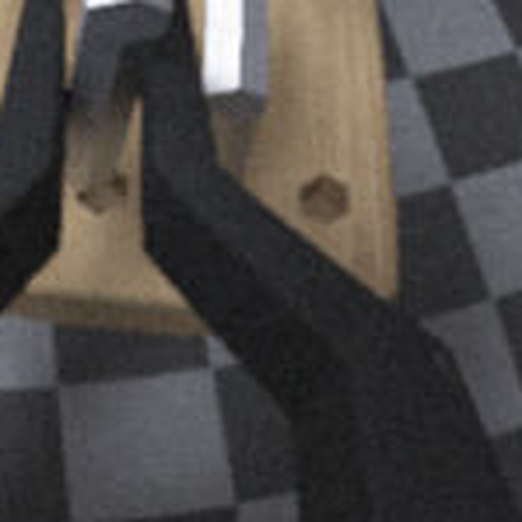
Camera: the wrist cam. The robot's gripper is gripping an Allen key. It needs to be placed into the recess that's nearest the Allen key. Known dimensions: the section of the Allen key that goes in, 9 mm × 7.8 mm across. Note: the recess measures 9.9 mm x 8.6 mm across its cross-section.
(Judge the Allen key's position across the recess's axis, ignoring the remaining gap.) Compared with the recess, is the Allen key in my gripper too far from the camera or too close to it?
It's too close to the camera.
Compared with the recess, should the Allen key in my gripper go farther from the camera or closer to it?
It should go farther from the camera.
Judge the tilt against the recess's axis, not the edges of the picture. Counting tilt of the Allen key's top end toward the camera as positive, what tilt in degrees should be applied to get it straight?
-4.7°
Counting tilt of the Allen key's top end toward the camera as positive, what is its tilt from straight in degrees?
4.7°
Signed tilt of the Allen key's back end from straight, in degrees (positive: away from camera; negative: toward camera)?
-4.7°
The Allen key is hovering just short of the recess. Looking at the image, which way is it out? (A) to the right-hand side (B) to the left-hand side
B
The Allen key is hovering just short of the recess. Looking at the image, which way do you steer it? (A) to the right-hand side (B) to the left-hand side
A
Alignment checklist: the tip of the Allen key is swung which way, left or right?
left
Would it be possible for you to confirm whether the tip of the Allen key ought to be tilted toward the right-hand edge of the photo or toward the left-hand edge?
It ought to be tilted toward the right-hand edge.
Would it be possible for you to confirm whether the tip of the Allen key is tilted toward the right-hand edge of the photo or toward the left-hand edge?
It is tilted toward the left-hand edge.
